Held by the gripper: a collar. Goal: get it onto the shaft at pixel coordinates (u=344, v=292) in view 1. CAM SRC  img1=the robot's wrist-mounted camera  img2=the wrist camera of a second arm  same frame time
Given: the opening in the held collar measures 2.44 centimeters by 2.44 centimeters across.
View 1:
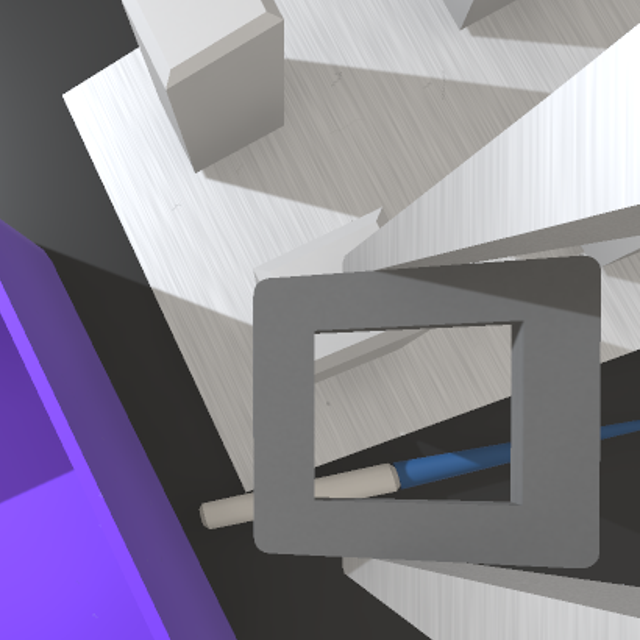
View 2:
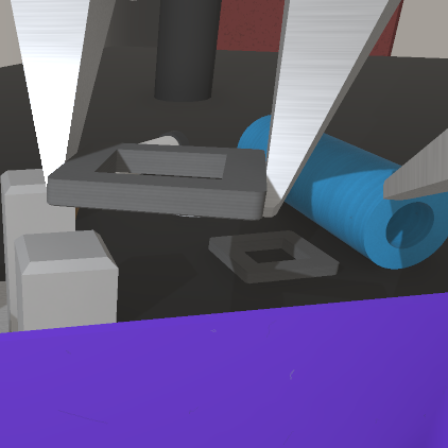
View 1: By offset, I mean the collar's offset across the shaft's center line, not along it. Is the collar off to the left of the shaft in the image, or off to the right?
It's off to the right.
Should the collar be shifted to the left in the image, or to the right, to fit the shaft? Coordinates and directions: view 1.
It should be shifted to the left.
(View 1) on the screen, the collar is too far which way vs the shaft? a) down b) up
a
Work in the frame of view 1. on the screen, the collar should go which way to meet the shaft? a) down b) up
b
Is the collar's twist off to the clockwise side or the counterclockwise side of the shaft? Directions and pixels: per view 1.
clockwise
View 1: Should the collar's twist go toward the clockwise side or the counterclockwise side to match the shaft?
counterclockwise
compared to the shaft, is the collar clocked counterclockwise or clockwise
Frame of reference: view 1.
clockwise
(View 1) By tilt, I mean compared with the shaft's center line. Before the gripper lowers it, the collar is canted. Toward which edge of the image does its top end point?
Right
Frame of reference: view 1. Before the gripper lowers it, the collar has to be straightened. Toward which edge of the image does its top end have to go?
Left
